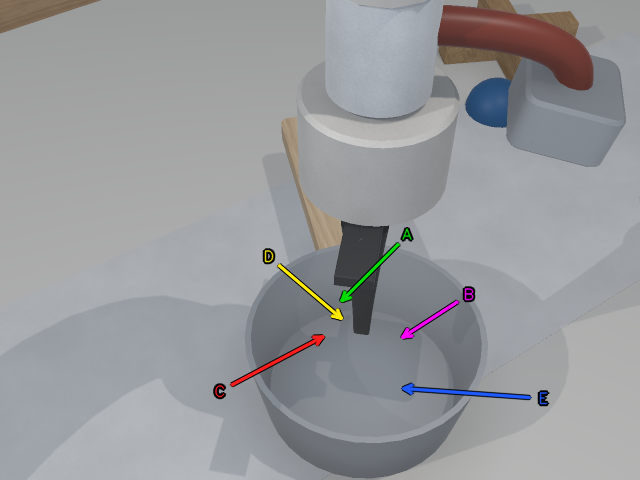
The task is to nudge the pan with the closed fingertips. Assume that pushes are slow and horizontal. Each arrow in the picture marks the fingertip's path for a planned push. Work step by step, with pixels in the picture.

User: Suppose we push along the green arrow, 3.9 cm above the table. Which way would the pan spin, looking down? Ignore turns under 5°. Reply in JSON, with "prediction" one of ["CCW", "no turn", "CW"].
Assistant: Center of mass: (358, 353)
Path: (398, 244) to (342, 300)
Looking along the push, its line passes 2.6 cm right of the center of mass.
Pushing on the right turns it counterclockwise.
Answer: {"prediction": "CCW"}
